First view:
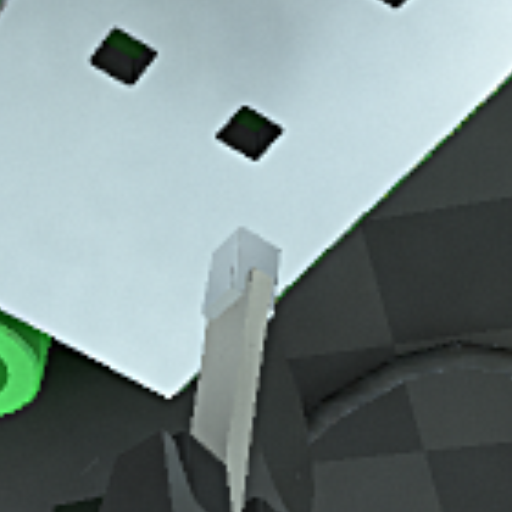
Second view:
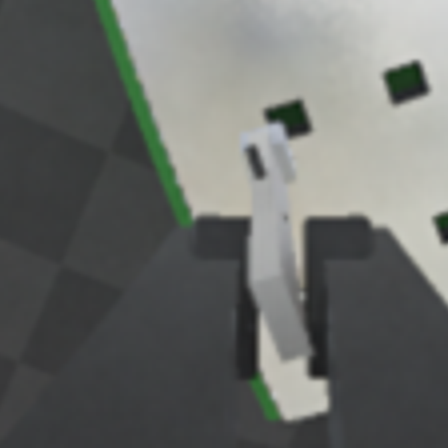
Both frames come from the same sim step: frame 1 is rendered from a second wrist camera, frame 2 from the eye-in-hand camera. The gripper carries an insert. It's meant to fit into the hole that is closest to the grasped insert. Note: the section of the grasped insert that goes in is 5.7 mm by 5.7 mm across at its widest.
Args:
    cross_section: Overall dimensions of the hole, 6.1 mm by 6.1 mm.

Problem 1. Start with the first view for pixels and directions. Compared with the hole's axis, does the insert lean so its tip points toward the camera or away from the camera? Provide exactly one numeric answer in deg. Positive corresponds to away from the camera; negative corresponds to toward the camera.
-2
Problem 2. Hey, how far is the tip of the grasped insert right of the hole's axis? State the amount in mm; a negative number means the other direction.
0.2
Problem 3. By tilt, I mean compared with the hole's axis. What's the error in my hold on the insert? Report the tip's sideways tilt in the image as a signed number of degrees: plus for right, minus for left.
4°
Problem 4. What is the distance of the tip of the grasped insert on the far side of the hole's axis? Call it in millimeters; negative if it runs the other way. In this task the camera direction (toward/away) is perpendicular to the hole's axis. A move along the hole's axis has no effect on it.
4.1
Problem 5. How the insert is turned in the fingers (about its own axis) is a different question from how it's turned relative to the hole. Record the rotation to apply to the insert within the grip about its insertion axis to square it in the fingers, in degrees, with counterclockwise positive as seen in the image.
-17°
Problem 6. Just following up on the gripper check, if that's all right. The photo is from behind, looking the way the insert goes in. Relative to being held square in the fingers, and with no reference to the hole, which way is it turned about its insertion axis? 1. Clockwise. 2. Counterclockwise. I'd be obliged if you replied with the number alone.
2
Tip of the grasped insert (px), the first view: (246, 250)
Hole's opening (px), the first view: (249, 133)
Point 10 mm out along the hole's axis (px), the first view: (247, 184)
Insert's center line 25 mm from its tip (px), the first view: (220, 432)
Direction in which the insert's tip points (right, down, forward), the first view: [0.20, -0.57, 0.80]
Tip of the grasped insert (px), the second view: (266, 146)
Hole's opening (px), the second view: (288, 121)
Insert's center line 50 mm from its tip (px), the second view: (280, 309)
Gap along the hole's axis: 16.9 mm
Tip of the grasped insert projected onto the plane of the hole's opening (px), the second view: (265, 107)
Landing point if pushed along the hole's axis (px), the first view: (250, 160)
